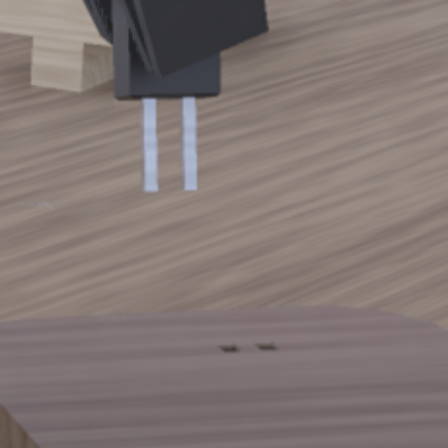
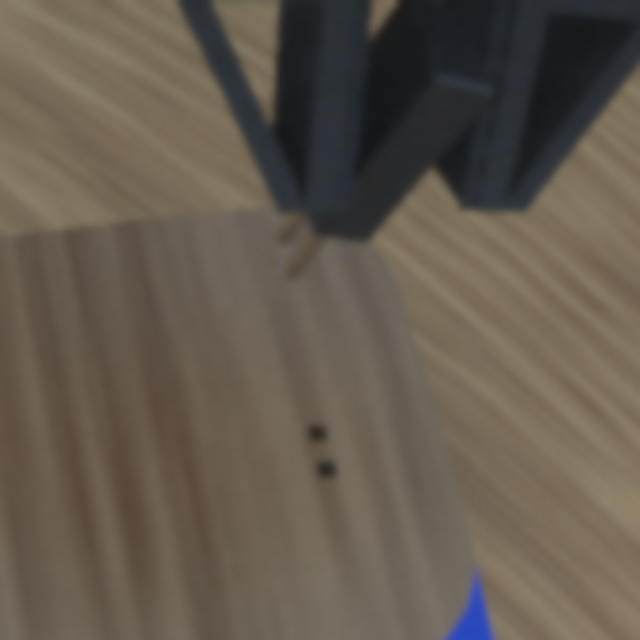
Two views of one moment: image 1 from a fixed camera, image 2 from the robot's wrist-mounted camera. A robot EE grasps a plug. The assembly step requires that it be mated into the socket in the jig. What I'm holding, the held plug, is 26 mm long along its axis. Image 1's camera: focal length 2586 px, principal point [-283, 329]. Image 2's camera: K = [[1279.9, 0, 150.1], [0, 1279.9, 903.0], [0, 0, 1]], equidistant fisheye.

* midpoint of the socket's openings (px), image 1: [249, 347]
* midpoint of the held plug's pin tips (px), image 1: [169, 190]
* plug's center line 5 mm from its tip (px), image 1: [168, 131]
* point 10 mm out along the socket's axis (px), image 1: [258, 240]
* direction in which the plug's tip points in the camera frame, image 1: [0.03, 1.00, 0.04]
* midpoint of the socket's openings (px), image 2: [322, 449]
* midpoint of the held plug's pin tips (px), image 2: [284, 256]
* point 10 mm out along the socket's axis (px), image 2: [345, 395]
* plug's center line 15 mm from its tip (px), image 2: [372, 140]
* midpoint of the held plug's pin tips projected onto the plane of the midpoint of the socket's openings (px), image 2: [258, 355]
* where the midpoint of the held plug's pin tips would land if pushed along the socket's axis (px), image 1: [156, 365]
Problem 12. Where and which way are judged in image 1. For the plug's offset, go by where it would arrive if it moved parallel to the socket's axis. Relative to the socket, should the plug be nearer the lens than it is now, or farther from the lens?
Farther
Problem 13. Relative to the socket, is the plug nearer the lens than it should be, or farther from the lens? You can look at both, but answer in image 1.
Nearer
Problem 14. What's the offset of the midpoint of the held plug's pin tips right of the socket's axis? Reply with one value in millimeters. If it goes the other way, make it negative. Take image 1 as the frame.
-7.9
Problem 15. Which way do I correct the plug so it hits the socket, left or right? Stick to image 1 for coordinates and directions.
right
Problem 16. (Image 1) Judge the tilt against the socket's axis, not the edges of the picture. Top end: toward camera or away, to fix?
toward
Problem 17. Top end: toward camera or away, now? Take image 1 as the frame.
away
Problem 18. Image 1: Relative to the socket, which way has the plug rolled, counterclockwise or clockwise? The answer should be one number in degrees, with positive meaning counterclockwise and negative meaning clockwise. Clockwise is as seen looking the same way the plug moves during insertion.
-3
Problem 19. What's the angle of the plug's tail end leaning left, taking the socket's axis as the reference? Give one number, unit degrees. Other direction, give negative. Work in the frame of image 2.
-14
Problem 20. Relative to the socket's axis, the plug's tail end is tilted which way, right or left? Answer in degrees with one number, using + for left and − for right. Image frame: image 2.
-14
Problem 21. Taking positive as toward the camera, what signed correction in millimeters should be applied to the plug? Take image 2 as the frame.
+7.1 mm
